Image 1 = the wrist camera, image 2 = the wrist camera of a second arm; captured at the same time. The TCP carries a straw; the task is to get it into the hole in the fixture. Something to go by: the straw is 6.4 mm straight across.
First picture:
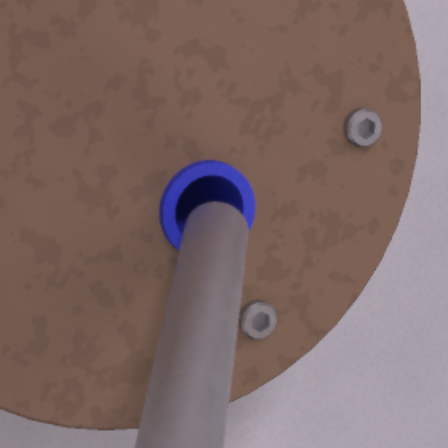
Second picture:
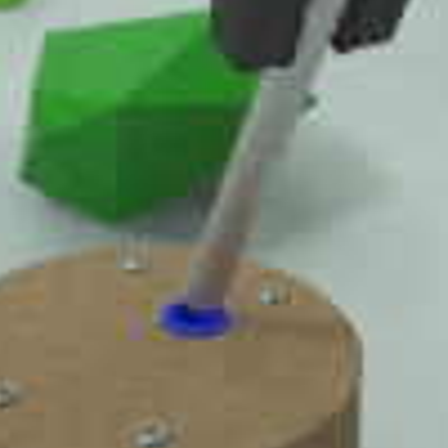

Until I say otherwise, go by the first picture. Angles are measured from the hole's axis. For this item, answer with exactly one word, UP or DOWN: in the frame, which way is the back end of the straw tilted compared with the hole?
DOWN
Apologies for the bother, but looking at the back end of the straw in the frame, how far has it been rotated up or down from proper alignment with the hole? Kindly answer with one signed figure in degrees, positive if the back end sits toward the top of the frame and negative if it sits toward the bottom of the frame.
-11°
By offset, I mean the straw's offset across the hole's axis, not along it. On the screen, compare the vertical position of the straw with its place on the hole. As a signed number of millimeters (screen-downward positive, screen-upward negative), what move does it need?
-1.1 mm
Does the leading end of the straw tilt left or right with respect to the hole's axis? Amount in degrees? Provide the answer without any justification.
Right, 26°
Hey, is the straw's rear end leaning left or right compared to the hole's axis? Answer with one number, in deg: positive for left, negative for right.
26
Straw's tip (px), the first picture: [216, 231]
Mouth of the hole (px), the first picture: [209, 211]
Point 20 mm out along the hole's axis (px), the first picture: [294, 264]
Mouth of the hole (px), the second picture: [195, 314]
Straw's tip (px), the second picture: [203, 295]
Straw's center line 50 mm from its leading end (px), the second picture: [289, 75]
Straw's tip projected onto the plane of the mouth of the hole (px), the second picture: [203, 316]
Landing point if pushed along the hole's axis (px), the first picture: [203, 222]
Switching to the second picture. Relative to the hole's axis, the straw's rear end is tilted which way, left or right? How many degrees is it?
Right, 13°
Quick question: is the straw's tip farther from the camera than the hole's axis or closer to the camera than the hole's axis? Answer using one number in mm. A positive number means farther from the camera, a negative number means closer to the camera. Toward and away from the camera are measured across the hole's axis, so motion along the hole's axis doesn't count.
-0.6
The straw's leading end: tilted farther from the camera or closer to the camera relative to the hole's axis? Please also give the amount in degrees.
Farther, 25°
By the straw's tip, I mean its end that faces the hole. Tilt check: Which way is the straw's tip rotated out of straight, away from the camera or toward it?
The tip is rotated 25° away from the camera.
